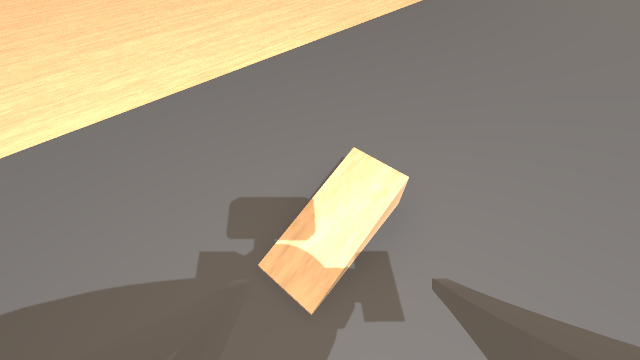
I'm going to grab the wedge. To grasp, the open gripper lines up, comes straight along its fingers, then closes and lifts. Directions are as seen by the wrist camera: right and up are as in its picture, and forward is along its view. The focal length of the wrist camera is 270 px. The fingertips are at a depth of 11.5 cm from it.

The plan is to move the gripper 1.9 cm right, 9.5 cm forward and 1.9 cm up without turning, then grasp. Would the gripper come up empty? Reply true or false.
true

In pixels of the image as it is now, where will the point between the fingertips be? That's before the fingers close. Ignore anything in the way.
[356, 212]

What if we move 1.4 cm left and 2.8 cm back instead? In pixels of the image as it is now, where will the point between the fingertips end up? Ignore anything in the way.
[306, 316]

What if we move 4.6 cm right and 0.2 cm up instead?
[450, 279]

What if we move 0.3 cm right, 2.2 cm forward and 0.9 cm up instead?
[344, 249]

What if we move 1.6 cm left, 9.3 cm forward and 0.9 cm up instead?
[311, 225]

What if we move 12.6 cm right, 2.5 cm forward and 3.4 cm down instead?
[580, 330]

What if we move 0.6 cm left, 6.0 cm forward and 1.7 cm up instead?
[324, 221]

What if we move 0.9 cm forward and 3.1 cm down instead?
[340, 343]

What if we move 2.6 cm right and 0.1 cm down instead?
[401, 286]
